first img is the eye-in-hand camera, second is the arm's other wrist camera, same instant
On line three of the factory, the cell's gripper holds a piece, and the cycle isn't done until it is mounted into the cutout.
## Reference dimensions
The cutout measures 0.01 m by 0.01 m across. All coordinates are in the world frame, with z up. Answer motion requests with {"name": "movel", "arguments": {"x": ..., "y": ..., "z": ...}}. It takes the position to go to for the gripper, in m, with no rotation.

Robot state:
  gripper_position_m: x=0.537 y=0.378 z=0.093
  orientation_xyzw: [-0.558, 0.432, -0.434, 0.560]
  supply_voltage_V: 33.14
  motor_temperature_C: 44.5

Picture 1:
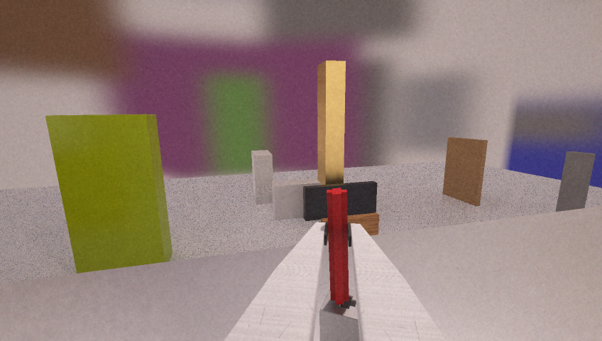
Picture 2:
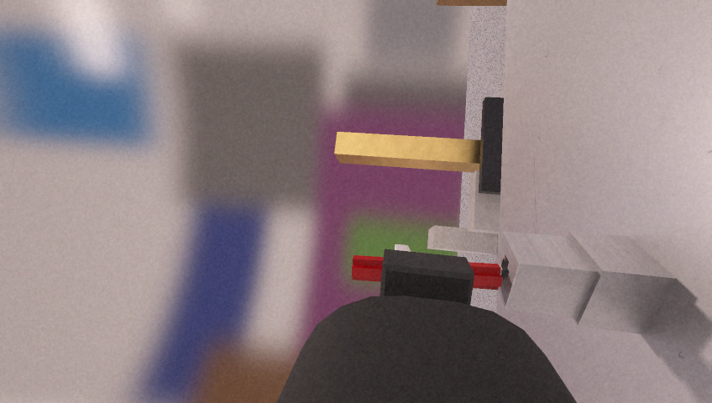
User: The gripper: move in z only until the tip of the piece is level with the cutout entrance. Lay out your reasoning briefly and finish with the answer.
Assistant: Now at x=0.537 y=0.378 z=0.093
Move by x=0.000 y=0.000 z=-0.002
x: 0.537 + 0.000 = 0.537
y: 0.378 + 0.000 = 0.378
z: 0.093 - 0.002 = 0.091
Final answer: {"name": "movel", "arguments": {"x": 0.537, "y": 0.378, "z": 0.091}}
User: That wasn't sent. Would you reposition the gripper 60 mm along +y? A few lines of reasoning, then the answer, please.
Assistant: Now at x=0.537 y=0.378 z=0.093
Move by x=0.000 y=0.060 z=0.000
x: 0.537 + 0.000 = 0.537
y: 0.378 + 0.060 = 0.438
z: 0.093 + 0.000 = 0.093
Final answer: {"name": "movel", "arguments": {"x": 0.537, "y": 0.438, "z": 0.093}}
